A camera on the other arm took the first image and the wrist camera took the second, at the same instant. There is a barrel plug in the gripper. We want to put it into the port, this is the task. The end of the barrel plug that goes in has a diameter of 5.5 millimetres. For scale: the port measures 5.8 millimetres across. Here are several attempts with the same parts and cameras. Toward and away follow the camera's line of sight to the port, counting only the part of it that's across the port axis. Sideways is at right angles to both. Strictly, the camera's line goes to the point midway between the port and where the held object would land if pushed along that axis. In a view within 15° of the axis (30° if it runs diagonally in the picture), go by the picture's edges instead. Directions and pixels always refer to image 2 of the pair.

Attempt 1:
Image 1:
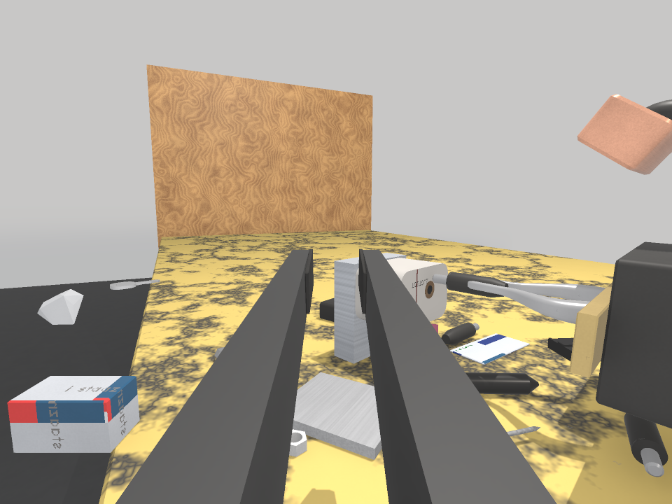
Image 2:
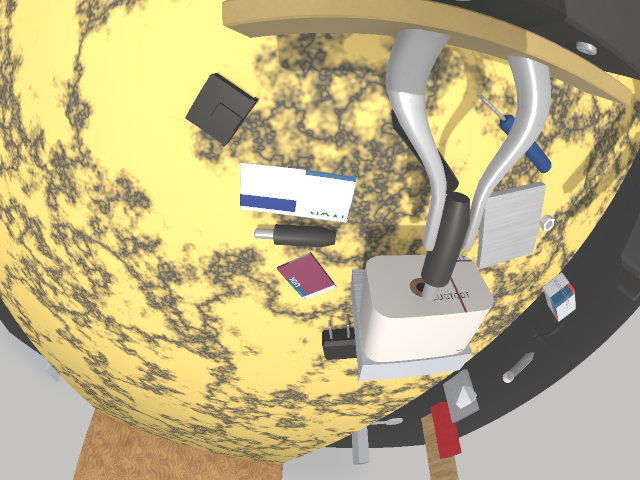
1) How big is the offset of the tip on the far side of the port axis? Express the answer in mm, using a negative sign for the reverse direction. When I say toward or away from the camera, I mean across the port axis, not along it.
-6.8
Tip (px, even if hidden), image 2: x=427, y=297
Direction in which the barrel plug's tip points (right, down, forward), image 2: [0.02, 0.81, 0.59]

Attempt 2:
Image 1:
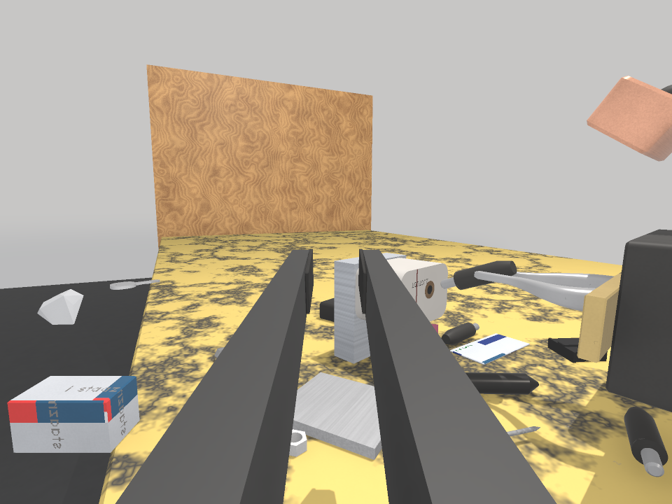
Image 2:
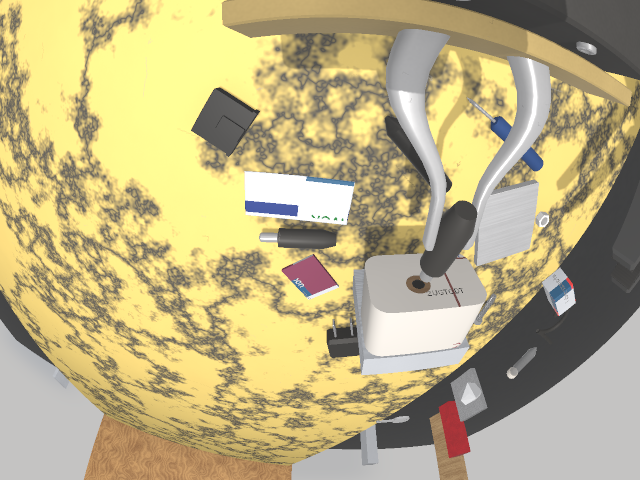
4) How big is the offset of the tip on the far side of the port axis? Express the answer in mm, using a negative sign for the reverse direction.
-4.0
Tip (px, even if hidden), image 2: x=425, y=277
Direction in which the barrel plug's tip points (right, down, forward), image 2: [0.05, 0.54, 0.84]

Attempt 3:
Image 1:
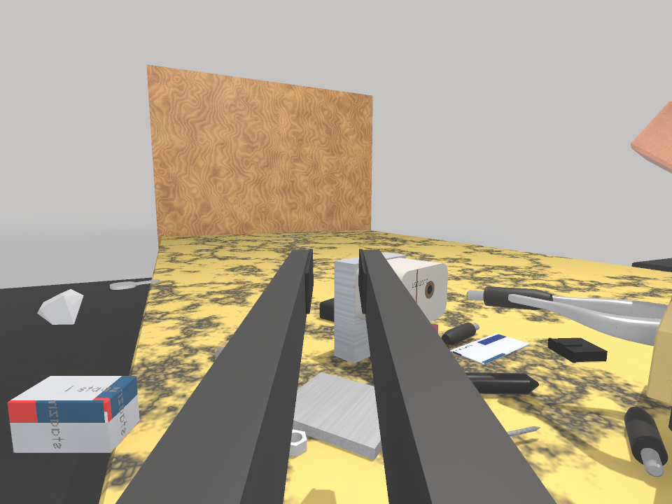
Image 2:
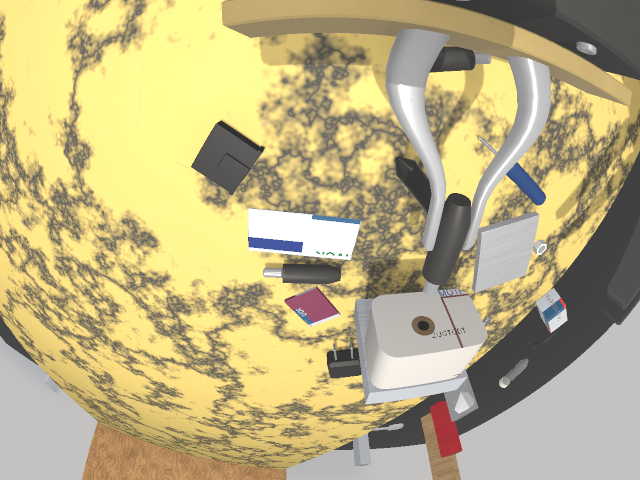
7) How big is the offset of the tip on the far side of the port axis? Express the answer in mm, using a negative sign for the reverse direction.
-2.2
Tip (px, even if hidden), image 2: x=429, y=292
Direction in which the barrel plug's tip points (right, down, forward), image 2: [0.06, 0.75, 0.66]

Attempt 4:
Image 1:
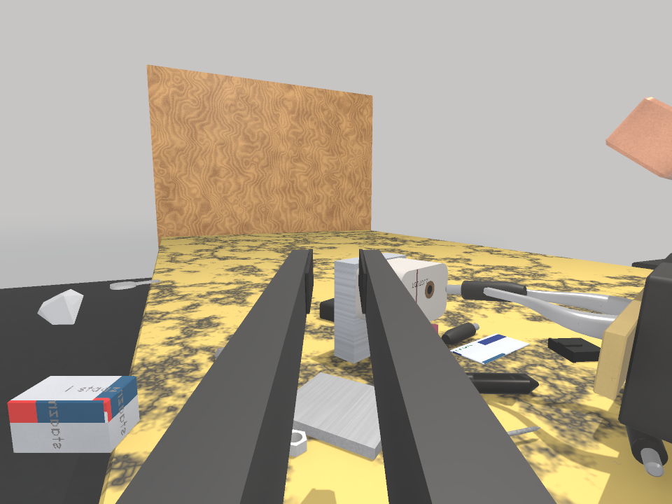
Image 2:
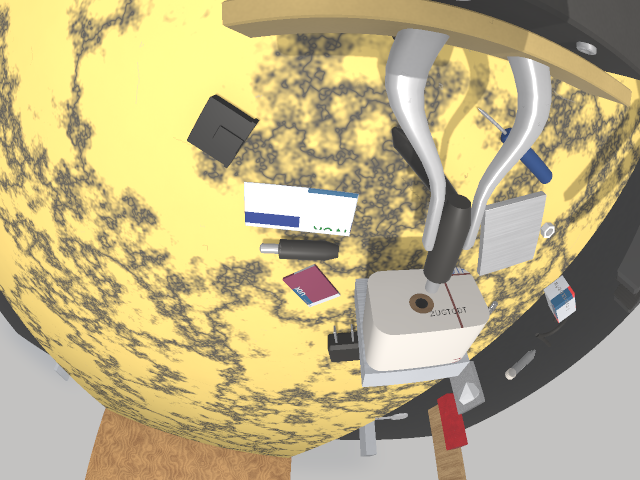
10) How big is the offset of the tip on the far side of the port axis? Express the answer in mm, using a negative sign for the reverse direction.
-1.8
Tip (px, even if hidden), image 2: x=431, y=289
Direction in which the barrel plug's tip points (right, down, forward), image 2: [0.09, 0.71, 0.70]
